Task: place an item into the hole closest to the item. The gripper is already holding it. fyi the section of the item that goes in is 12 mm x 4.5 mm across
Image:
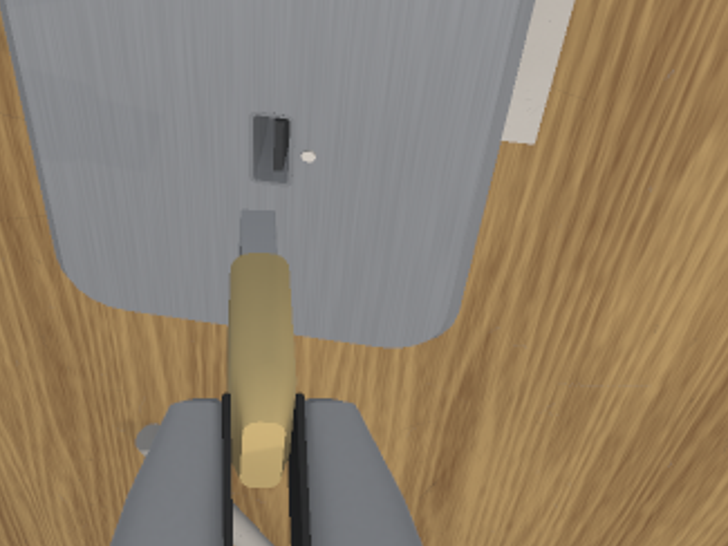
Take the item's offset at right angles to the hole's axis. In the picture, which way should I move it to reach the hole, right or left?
left
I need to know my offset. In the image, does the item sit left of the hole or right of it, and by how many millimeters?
Right of it, 1 mm
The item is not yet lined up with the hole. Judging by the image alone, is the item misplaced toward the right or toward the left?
Toward the right
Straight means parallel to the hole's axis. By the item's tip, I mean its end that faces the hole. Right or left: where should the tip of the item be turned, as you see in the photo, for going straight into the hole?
right
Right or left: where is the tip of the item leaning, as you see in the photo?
left
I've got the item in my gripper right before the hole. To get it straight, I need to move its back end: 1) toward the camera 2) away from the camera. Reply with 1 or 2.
2
